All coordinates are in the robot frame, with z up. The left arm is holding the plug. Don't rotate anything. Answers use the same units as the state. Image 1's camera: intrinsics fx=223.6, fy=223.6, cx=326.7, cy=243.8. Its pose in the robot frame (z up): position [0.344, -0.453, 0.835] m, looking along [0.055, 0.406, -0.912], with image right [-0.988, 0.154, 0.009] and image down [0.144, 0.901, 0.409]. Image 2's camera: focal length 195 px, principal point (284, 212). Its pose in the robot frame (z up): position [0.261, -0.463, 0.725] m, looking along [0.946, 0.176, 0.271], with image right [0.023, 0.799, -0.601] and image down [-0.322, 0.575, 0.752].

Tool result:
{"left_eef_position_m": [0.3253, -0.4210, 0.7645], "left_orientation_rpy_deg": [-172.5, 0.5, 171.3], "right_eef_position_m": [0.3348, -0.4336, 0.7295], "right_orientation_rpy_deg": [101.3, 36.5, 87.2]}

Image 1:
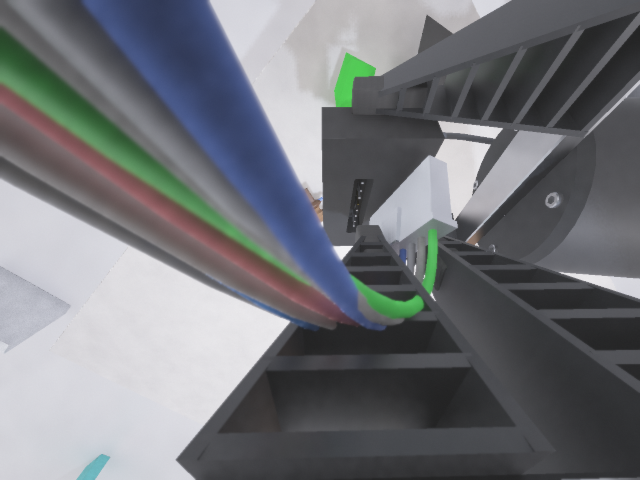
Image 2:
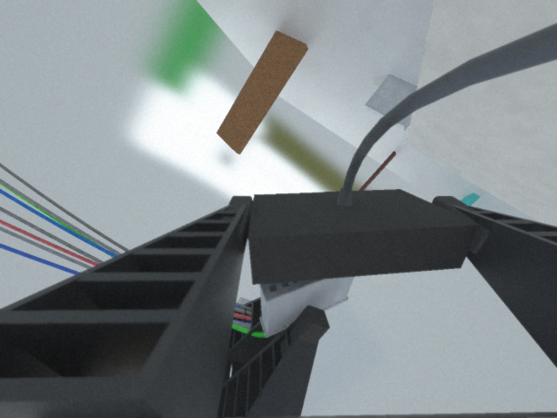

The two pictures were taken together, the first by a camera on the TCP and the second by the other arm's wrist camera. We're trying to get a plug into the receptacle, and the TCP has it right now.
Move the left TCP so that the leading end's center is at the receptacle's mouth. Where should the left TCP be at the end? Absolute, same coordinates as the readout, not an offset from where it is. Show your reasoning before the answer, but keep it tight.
Now at [0.3253, -0.4210, 0.7645]
Move by [0.0151, 0.0067, -0.0123]
x: 0.3253 + 0.0151 = 0.3404
y: -0.4210 + 0.0067 = -0.4143
z: 0.7645 - 0.0123 = 0.7522
=> [0.3404, -0.4143, 0.7522]
